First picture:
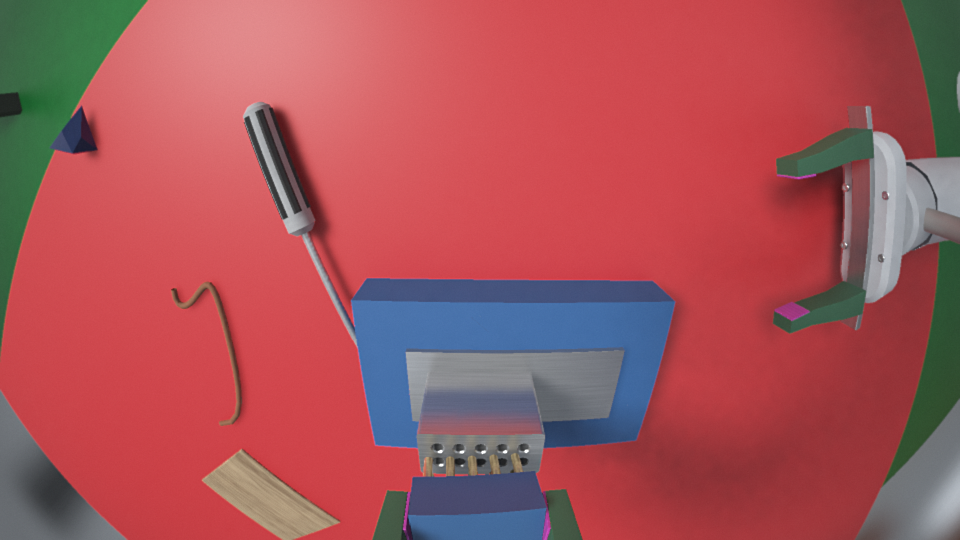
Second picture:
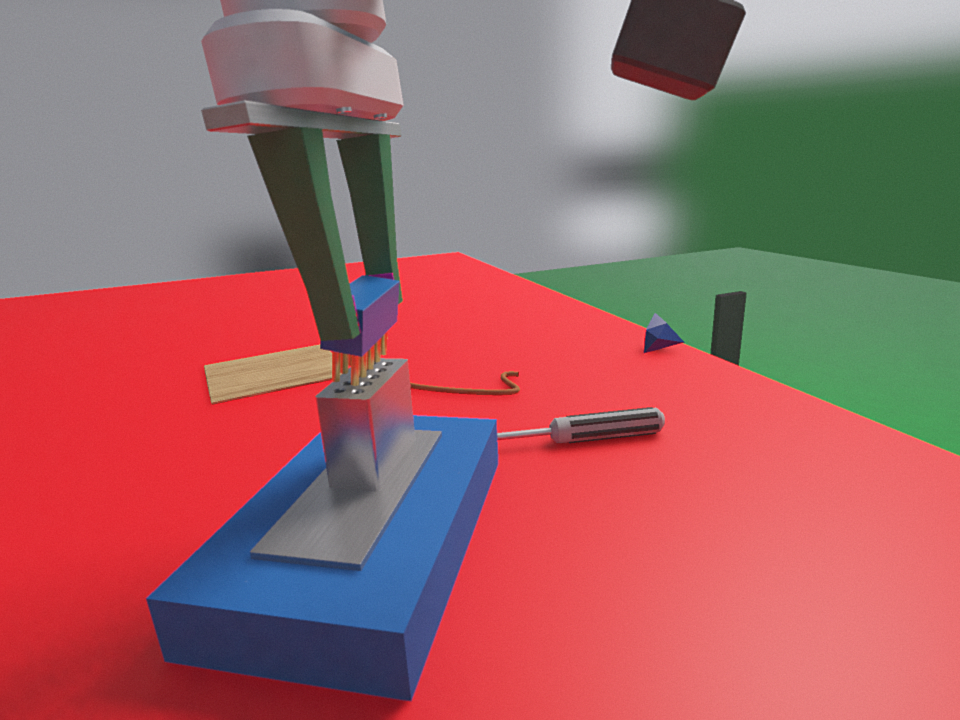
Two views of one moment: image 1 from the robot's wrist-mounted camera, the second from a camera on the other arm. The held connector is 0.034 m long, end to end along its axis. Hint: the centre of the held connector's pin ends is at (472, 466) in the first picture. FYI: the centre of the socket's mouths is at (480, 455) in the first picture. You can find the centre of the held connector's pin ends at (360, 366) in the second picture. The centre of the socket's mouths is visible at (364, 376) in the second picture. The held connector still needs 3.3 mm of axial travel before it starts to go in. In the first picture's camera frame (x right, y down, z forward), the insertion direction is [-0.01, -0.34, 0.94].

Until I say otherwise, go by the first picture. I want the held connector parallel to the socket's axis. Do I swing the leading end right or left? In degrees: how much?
3.5° right

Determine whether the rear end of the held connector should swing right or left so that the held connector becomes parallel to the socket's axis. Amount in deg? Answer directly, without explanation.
3.5° left

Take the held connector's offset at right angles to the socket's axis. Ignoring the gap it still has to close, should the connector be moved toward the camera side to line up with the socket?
Yes

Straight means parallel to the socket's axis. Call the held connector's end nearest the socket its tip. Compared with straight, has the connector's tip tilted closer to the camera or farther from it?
Farther from the camera.

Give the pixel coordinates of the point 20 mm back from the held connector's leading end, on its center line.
(475, 503)

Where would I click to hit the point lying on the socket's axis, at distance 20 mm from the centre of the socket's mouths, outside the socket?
(481, 497)

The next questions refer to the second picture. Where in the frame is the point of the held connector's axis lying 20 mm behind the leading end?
(361, 322)

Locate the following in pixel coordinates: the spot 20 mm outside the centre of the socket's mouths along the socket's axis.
(359, 330)

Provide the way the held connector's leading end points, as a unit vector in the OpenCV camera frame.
[-0.11, 0.90, 0.42]

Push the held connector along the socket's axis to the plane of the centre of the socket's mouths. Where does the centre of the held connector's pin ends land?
(361, 373)

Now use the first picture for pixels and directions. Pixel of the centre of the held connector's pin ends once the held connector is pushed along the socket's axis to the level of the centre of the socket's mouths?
(472, 460)
